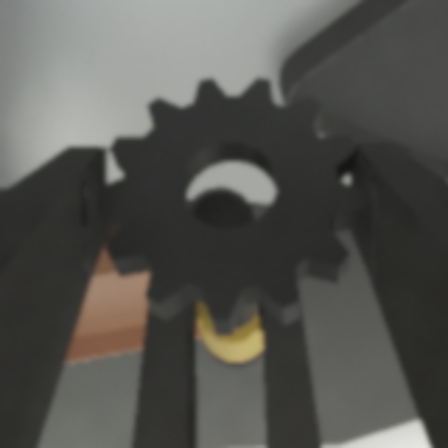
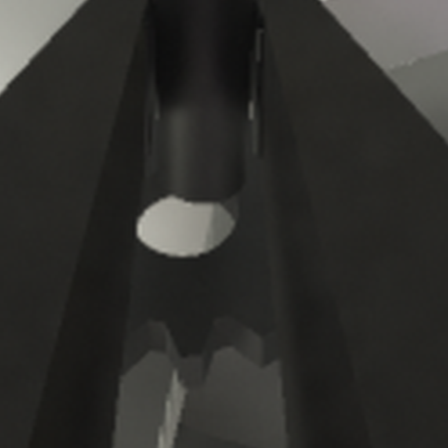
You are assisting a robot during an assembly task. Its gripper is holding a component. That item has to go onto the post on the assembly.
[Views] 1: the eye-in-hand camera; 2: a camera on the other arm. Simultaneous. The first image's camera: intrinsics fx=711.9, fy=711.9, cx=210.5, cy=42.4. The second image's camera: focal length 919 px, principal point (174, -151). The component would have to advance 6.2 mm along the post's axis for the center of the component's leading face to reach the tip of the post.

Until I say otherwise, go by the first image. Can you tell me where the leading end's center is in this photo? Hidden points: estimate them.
(231, 202)
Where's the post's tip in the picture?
(218, 215)
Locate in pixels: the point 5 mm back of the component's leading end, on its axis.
(229, 189)
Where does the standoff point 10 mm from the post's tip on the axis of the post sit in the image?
(214, 194)
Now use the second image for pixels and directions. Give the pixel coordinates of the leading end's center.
(183, 207)
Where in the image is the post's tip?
(202, 178)
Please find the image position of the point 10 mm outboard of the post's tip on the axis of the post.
(202, 225)
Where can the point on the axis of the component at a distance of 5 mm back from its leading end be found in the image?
(185, 228)
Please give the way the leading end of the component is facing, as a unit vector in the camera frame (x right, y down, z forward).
[-0.04, -0.86, -0.50]
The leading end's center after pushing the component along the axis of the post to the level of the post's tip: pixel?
(183, 178)
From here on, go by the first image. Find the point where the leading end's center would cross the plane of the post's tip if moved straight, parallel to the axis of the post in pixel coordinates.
(233, 215)
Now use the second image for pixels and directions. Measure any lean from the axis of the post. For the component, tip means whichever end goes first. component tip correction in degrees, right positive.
2.1
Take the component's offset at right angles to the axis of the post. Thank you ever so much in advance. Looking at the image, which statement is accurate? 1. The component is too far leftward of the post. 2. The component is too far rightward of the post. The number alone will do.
1
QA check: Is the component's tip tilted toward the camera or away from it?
The tip is tilted 4.4° toward the camera.
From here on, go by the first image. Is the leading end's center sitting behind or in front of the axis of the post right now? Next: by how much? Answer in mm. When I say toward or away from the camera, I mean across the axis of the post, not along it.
In front, 0.4 mm
